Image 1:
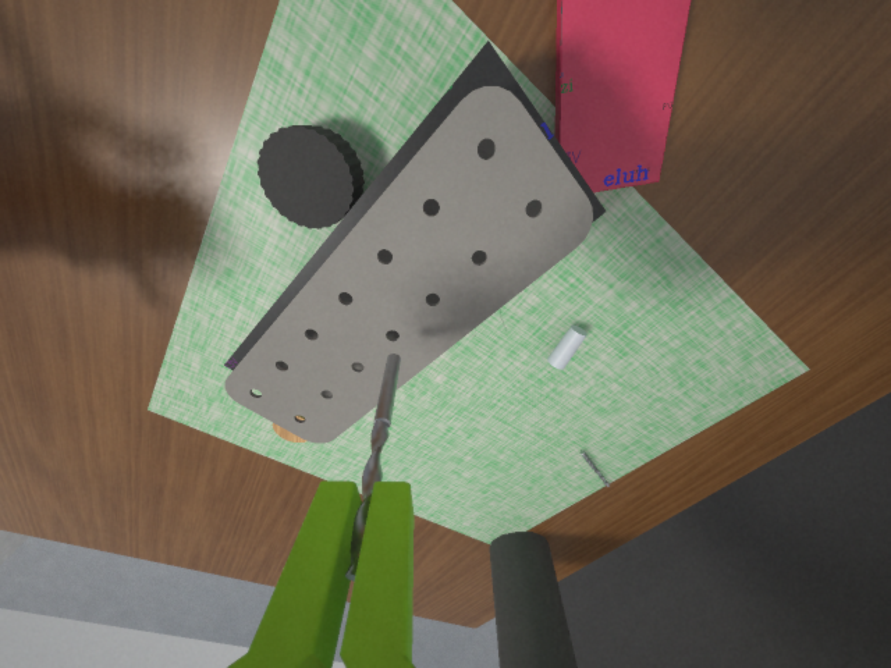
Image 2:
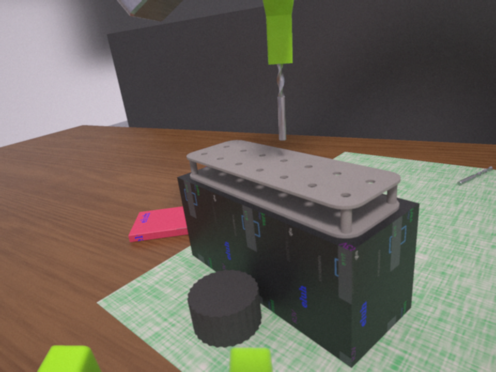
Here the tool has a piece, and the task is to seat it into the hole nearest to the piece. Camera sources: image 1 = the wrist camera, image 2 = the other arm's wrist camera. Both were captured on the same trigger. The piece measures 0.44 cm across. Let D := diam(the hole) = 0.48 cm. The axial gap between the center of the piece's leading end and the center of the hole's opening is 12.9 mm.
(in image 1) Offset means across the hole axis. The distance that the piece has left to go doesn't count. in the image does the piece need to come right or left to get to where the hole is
left

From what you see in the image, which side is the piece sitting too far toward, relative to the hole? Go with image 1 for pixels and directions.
The right

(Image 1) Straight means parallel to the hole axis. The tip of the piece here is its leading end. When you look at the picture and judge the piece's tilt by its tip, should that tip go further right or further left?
The tip should go further right.

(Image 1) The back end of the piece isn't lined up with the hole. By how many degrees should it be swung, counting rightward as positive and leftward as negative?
-2.1°

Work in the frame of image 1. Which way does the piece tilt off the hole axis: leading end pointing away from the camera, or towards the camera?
towards
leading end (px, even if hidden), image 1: x=394, y=358
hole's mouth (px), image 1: x=392, y=335
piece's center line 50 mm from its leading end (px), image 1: x=364, y=519
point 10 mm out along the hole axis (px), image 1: x=388, y=352
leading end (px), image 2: x=282, y=139
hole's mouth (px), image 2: x=283, y=160
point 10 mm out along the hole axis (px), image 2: x=282, y=145
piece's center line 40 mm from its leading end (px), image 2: x=280, y=73
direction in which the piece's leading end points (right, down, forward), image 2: [0.07, 0.93, 0.35]
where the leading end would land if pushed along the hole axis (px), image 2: x=284, y=159
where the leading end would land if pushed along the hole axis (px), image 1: x=399, y=336

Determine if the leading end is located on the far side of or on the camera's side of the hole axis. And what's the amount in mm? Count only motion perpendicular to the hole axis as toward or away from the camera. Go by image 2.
far side, 2 mm

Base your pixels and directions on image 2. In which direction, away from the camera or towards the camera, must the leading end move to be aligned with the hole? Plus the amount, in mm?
towards, 2 mm
